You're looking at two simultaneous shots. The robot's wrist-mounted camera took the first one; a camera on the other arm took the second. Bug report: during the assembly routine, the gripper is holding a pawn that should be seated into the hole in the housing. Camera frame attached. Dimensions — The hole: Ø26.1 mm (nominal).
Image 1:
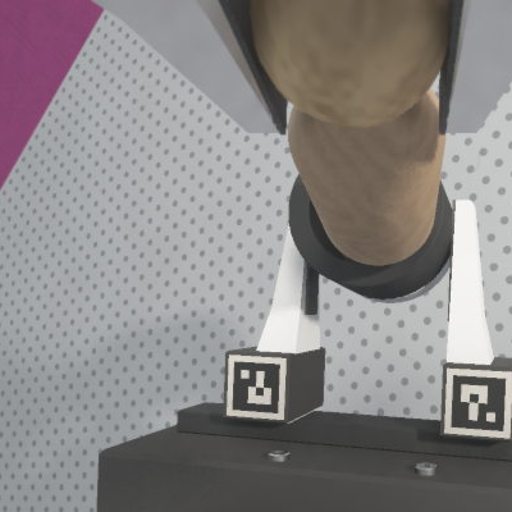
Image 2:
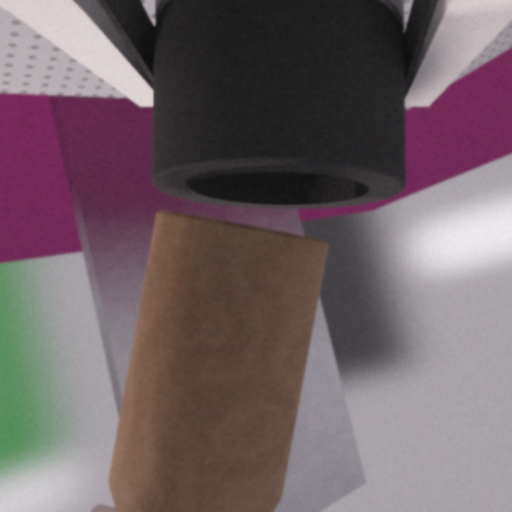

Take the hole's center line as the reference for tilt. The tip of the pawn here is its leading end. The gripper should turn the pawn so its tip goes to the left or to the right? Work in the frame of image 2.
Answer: So the tip goes to the left.
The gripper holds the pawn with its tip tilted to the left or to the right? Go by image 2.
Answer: The tip is tilted to the right.
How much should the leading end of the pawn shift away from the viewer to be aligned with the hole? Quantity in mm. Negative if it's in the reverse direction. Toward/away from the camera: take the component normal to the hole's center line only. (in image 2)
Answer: +2.0
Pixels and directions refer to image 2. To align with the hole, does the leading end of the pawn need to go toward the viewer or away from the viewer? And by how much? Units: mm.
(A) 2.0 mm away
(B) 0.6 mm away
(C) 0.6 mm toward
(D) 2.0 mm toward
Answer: A
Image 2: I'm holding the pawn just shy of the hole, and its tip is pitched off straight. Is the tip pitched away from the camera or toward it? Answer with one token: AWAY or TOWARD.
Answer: TOWARD
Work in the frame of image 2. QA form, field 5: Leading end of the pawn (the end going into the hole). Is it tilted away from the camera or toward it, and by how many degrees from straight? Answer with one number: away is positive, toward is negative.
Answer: -5°
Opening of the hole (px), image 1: [364, 206]
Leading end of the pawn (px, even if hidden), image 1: [378, 211]
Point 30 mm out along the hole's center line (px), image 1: [320, 158]
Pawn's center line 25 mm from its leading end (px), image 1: [371, 162]
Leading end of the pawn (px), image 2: [245, 226]
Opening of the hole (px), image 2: [281, 191]
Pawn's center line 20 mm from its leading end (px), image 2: [220, 364]
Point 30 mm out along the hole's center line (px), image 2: [280, 396]
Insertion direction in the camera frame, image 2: [0.00, -1.00, 0.06]
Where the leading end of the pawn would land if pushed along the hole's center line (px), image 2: [245, 188]
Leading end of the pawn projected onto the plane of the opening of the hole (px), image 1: [384, 217]
